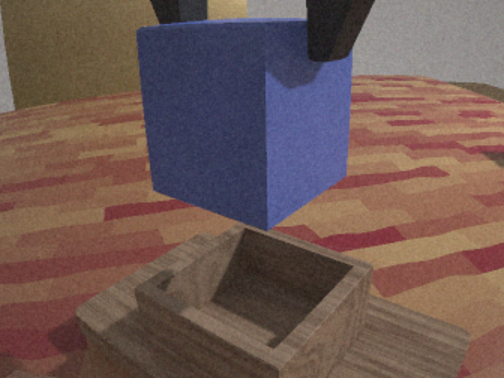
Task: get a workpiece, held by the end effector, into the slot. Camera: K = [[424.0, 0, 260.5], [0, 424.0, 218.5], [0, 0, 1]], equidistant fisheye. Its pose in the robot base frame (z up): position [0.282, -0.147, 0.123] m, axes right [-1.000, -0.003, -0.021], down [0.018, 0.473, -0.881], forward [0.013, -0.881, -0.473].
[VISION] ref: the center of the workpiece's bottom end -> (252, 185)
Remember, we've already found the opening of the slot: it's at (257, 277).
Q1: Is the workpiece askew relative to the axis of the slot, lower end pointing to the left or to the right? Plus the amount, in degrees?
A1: 0°

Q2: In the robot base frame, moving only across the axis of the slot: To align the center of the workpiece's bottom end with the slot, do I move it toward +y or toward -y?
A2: +y

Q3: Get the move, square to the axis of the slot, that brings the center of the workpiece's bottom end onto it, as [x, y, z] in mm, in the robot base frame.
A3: [-0.7, 2.4, 0.0]

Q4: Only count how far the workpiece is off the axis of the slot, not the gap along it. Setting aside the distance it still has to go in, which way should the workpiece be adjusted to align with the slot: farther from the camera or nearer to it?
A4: Nearer

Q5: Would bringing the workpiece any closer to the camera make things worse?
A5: No

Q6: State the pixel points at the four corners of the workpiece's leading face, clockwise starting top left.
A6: (157, 192), (242, 154), (342, 178), (266, 231)

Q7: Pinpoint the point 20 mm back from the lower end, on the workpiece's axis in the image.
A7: (250, 117)

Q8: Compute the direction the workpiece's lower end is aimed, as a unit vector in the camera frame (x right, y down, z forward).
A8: [0.02, 0.88, 0.47]

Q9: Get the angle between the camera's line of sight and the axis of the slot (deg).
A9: 54

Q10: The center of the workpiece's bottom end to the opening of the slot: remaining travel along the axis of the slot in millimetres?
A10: 30.7 mm

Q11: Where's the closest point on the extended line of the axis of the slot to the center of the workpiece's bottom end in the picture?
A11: (254, 188)

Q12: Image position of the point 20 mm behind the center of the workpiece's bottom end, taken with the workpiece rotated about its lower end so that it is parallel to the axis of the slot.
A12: (249, 117)

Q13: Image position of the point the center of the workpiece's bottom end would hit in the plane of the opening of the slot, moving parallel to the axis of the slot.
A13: (255, 272)
